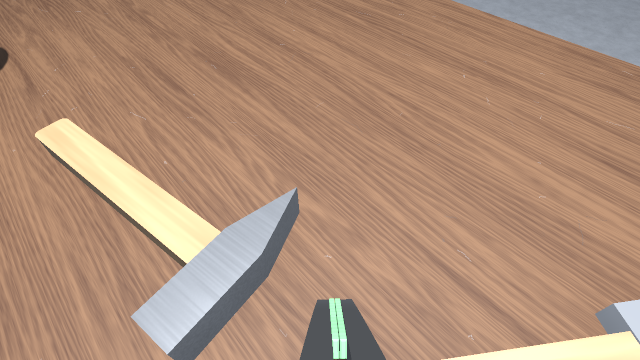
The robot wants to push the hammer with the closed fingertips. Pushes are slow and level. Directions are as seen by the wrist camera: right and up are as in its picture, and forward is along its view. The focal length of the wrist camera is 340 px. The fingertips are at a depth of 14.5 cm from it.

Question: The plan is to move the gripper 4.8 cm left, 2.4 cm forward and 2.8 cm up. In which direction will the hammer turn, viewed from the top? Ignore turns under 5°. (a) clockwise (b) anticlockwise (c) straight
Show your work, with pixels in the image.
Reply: The push goes from [334, 305] to [235, 232].
In the image, it goes mostly left.
The center of mass is at [212, 265].
The push's line passes above the center of mass.
Pushing left, above the center of mass, turns it counterclockwise.
Answer: b

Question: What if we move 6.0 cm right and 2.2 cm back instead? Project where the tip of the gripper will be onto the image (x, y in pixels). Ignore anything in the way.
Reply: [502, 326]
